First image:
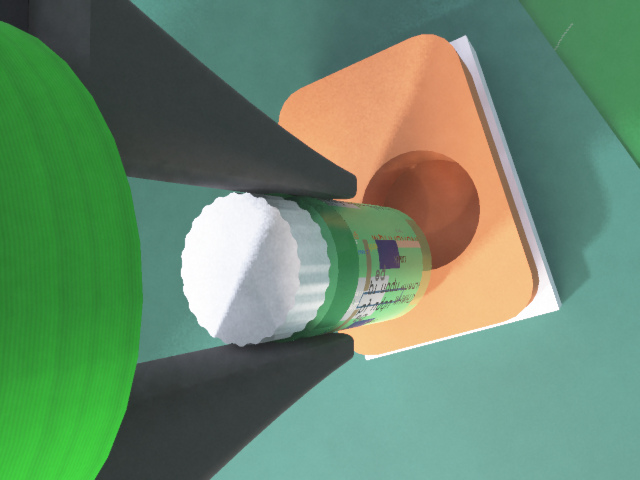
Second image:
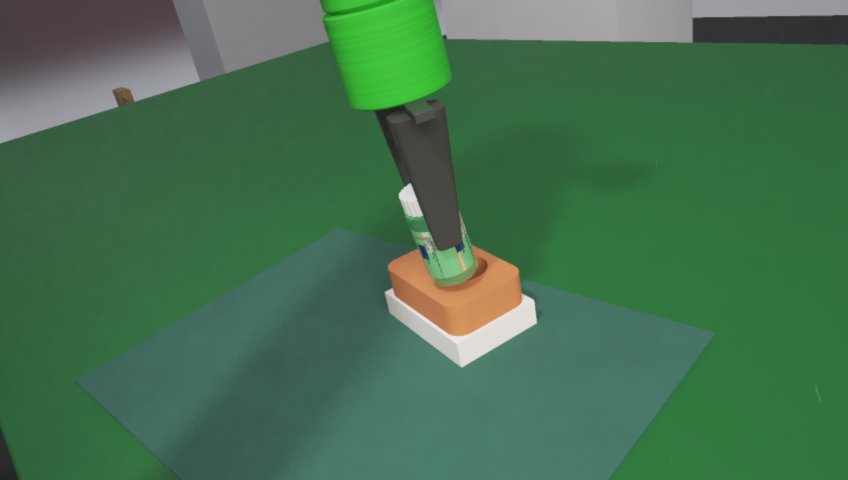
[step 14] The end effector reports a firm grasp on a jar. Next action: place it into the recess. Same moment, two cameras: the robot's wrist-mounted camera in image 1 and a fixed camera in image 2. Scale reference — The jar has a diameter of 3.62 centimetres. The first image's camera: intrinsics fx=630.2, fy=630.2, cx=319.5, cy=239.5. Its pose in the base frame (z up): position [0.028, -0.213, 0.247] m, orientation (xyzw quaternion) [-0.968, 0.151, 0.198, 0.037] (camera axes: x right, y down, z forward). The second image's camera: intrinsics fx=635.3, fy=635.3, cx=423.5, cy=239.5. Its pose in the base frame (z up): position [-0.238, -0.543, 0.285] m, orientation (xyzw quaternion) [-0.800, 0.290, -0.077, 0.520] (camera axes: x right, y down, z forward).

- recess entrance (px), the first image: (418, 210)
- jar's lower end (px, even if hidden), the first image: (380, 263)
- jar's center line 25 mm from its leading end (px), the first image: (341, 264)
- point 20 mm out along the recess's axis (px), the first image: (401, 207)
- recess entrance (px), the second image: (462, 268)
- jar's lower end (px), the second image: (454, 273)
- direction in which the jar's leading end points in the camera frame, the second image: [0.32, 0.82, 0.47]
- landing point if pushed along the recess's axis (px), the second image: (456, 282)
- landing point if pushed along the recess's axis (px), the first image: (388, 262)
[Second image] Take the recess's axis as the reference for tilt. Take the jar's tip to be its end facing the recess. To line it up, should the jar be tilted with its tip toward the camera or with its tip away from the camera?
Tilt it 2° with its tip toward the camera.
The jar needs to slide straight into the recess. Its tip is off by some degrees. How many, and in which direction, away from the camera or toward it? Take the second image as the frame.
2 degrees, away from the camera.
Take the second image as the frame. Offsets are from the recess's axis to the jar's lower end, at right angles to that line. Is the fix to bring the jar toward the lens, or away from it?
Away from the lens, 19 mm.
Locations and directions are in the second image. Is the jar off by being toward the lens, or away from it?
Toward the lens, 19 mm.
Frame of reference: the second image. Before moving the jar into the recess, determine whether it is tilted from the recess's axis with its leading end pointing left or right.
right
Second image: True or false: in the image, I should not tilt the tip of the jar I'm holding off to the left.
False
